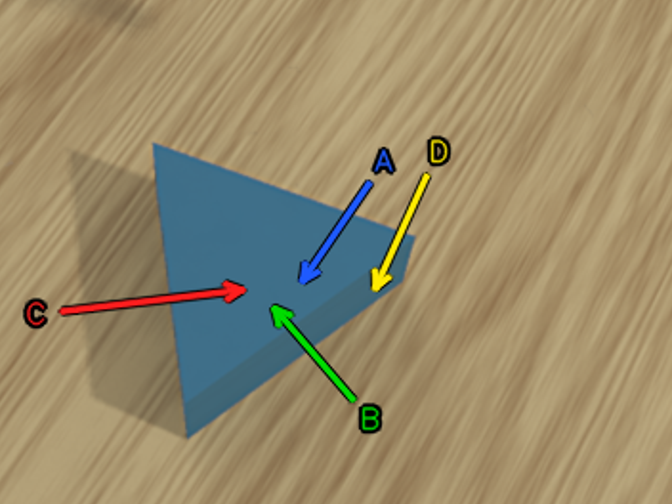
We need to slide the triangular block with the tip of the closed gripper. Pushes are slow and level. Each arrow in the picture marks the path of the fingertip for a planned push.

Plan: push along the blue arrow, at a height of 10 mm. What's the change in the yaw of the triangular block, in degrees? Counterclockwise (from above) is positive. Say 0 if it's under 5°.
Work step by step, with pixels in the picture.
The push goes from (369, 183) to (302, 280).
In the picture, it goes mostly down.
The center of mass is at (249, 278).
The push's line passes right of the center of mass.
Pushing down, right of the center of mass, turns it clockwise.
Answer: -22
